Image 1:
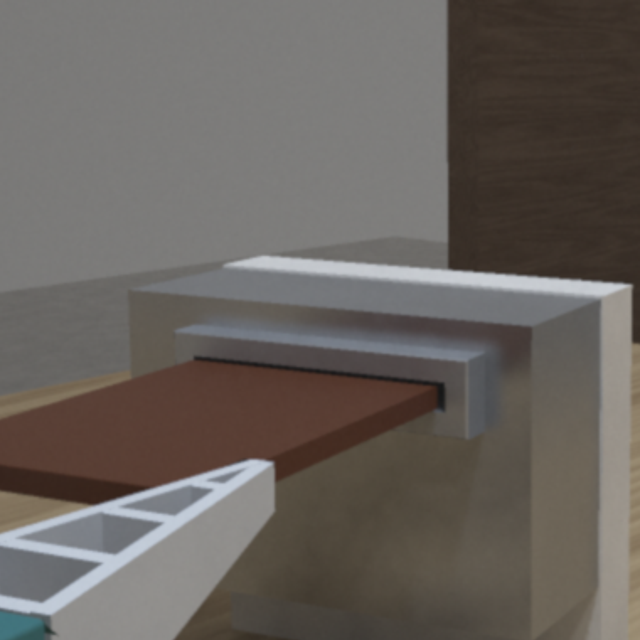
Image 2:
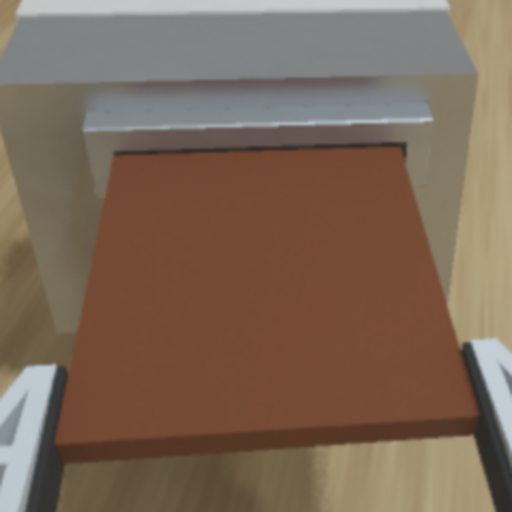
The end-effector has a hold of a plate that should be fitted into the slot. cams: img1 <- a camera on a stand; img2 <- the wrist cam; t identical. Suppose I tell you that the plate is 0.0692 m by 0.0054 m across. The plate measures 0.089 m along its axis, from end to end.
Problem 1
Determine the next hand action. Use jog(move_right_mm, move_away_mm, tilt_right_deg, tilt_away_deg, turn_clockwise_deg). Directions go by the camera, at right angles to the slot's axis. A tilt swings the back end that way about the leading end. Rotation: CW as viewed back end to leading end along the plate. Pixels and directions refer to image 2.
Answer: jog(0.9, 0.0, 0, 0, 0)
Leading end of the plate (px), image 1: (311, 383)
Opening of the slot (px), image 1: (315, 383)
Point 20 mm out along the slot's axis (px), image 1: (265, 401)
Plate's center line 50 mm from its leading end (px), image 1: (174, 433)
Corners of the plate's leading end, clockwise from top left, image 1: (193, 359), (437, 386), (437, 408), (193, 380)
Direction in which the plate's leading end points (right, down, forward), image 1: [0.36, -0.12, 0.93]
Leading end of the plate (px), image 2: (259, 160)
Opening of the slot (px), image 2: (263, 159)
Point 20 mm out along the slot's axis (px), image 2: (266, 205)
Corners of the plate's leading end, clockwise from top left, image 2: (113, 155), (400, 146), (398, 165), (116, 174)
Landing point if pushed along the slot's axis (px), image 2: (259, 159)
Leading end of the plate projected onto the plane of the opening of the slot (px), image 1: (312, 383)
